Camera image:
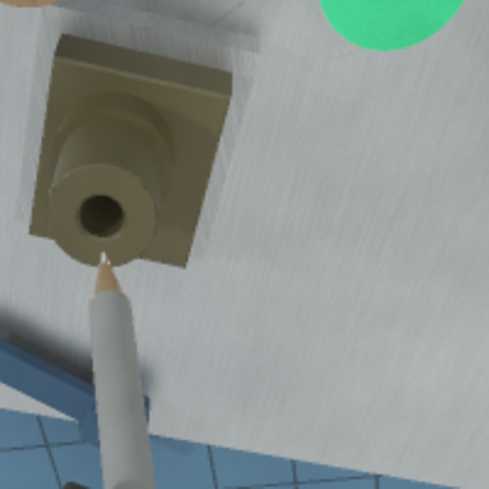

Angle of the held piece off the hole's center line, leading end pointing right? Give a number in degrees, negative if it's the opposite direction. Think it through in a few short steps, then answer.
Leading end at (103, 254)
50 mm back along its center line: (122, 422)
If it were straight, that would be at (74, 407)
The difference has a component of 50.4 px right
At about 5.81 px/mm, that's 50.4 / 5.81 = 8.7 mm
Its tail end leans asin(8.7 / 50) = 10° that way, so its leading end points left
Final answer: -10

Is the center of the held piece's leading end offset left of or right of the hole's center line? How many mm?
right, 1.9 mm

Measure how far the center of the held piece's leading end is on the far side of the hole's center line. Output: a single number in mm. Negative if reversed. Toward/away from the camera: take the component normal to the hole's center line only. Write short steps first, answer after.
Leading end at (103, 254), hole at (101, 218)
Gap along the axis ≈ 8.9 mm
Pushed straight in, it lands at (107, 232)
Its miss has a component of 12.0 px farther from the camera
Scale that way ≈ 4.33 px/mm
Offset = 12.0 / 4.33 = 2.8 mm
Final answer: +2.8

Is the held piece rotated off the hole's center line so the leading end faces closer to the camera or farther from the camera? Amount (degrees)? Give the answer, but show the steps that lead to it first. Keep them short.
If it were straight, the held piece would be seen about 31° from end-on
It's seen about 34° from end-on
Its tail end leans 34 - 31 = 3° farther from the camera, so its leading end points closer to the camera
Final answer: closer, 3°
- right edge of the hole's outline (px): (123, 223)
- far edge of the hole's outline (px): (97, 238)
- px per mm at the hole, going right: 4.8
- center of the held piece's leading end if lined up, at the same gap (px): (96, 240)
